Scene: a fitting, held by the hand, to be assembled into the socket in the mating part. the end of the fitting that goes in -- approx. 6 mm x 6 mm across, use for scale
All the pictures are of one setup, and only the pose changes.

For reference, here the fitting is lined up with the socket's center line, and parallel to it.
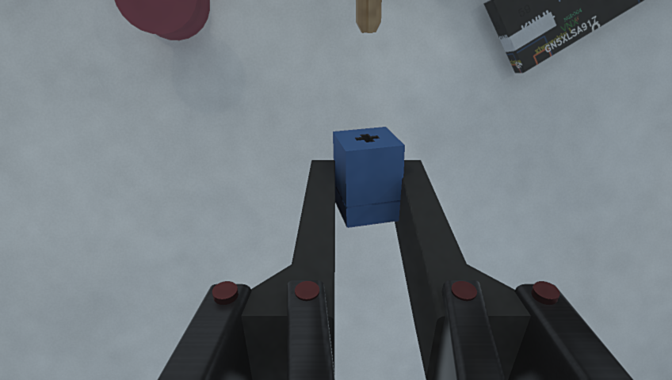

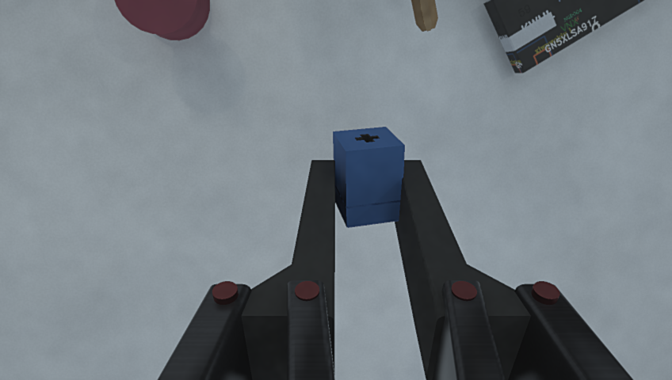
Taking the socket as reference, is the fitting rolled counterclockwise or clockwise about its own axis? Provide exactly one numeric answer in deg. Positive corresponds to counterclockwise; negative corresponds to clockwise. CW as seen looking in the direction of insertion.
-18
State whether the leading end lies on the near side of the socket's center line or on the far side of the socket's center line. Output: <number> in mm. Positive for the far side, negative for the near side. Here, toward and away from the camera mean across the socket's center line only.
+13.8
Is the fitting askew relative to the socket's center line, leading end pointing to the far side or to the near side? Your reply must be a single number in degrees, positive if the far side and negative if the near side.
+6

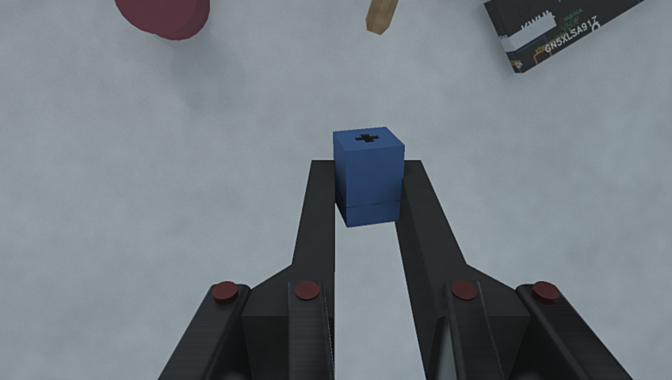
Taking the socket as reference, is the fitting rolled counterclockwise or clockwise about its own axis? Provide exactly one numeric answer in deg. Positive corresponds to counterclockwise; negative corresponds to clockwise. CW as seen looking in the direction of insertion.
-9
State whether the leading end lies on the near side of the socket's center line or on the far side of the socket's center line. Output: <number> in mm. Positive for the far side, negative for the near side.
-2.4
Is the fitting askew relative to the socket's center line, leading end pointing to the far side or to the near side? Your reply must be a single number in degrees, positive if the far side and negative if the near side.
-8

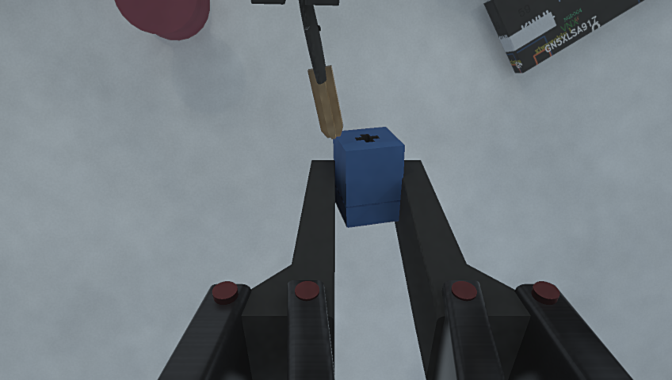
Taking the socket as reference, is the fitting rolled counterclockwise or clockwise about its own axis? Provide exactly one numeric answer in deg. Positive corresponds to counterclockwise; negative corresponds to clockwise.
-16
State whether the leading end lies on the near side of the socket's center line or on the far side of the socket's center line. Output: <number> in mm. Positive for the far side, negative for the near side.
-4.8
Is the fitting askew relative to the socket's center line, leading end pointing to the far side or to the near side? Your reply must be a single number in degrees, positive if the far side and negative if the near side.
+2

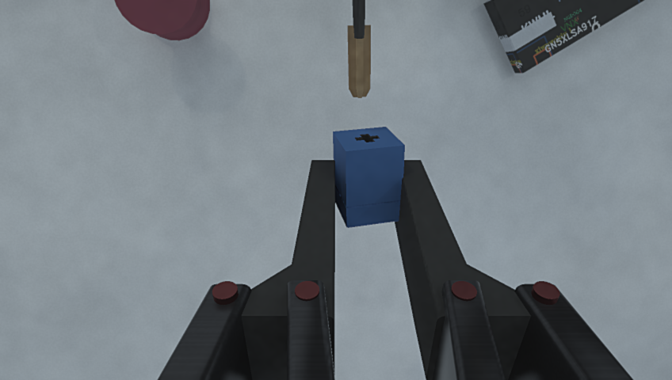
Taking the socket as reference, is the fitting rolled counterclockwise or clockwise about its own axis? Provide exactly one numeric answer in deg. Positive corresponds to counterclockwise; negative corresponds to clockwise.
-12
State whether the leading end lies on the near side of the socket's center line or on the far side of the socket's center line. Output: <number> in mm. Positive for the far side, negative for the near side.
+3.7
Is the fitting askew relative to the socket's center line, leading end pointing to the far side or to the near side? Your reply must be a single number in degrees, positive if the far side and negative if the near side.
-2
